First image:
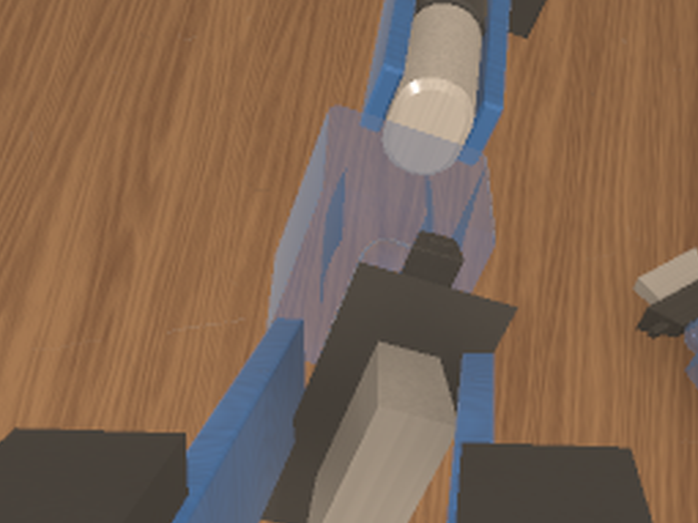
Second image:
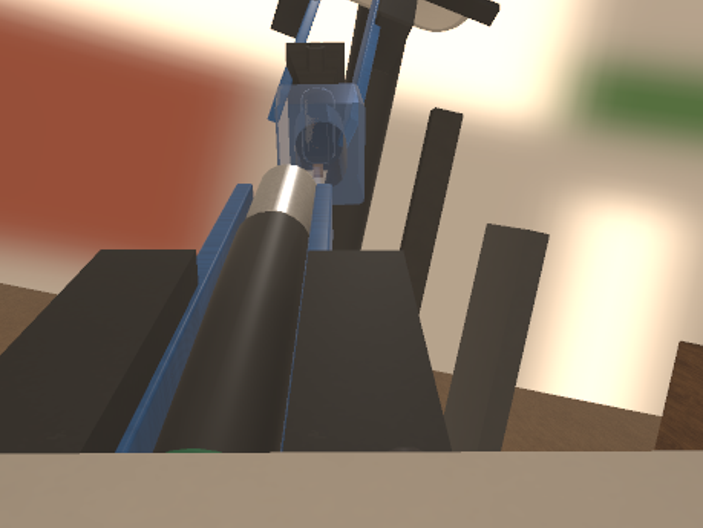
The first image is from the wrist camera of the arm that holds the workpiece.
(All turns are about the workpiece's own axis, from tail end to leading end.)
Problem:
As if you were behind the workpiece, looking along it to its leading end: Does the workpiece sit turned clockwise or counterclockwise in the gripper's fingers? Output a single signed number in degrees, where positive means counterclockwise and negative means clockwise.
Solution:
-21
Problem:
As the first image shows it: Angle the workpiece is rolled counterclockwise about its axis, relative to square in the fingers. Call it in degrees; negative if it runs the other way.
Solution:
-21
